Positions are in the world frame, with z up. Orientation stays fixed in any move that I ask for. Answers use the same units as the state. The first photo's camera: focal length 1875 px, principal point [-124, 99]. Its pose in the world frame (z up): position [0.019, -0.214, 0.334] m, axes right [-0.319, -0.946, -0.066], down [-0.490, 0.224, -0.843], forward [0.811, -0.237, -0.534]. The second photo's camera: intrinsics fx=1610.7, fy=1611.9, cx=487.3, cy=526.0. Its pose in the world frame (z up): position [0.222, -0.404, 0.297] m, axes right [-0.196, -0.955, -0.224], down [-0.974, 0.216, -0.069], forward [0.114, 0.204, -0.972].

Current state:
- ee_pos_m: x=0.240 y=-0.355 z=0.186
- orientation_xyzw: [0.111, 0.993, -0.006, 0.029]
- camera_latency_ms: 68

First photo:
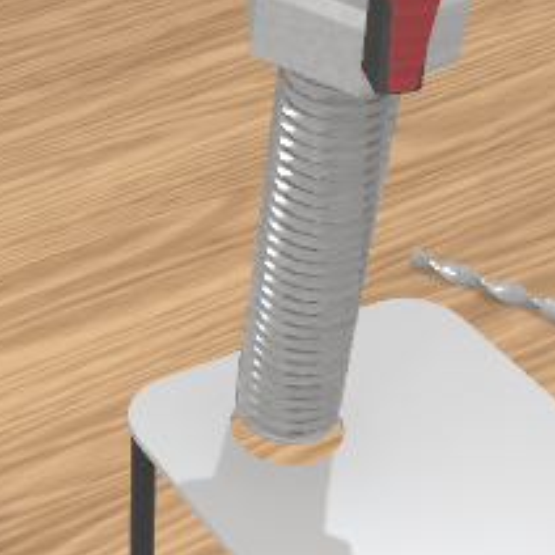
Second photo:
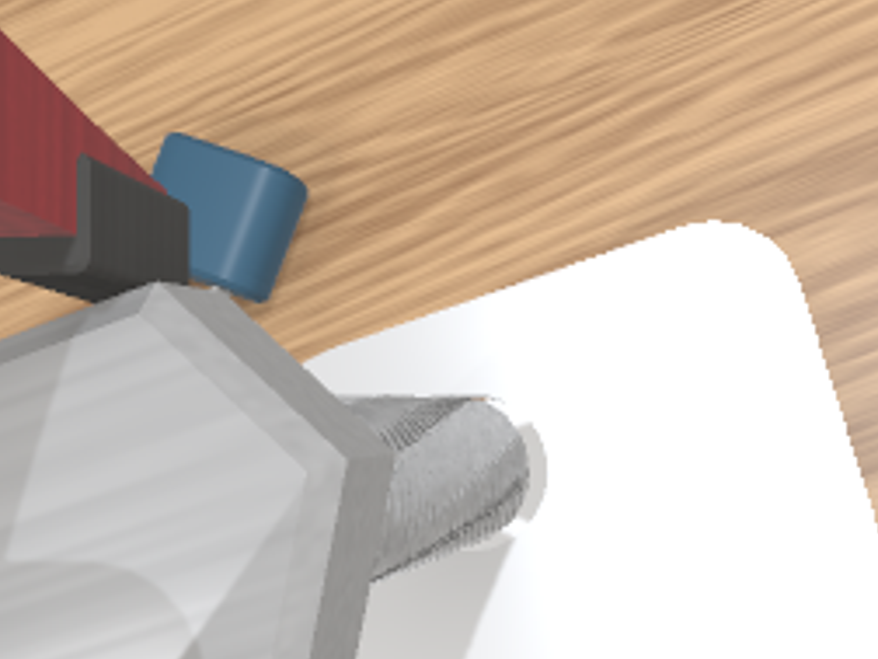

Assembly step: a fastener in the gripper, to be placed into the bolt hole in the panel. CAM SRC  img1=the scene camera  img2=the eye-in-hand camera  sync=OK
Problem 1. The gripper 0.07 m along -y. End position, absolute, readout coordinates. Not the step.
x=0.240 y=-0.425 z=0.186
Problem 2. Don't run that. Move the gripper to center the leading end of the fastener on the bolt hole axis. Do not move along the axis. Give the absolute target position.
x=0.240 y=-0.355 z=0.186
